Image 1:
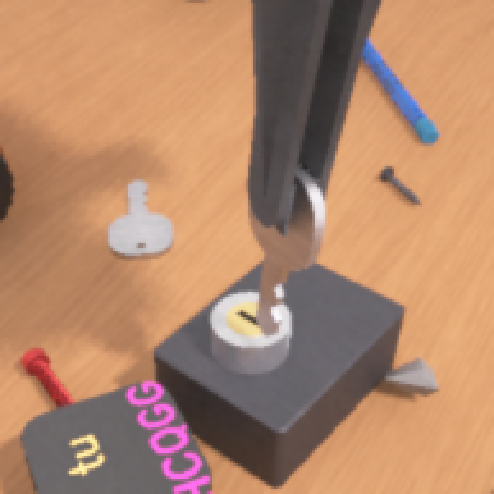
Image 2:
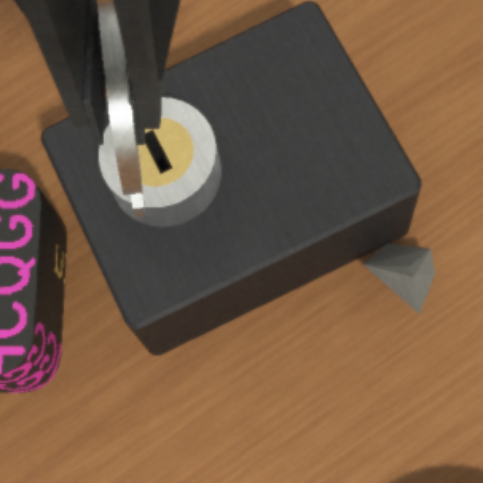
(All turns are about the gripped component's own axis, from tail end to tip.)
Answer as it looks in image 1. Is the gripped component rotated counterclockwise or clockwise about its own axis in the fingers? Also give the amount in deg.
Counterclockwise, 8°
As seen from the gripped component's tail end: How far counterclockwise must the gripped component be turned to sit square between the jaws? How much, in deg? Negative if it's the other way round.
-8
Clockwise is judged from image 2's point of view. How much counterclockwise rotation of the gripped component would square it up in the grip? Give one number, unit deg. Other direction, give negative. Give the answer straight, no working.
-8
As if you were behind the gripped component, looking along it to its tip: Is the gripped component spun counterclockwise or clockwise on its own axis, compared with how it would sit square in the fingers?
Counterclockwise
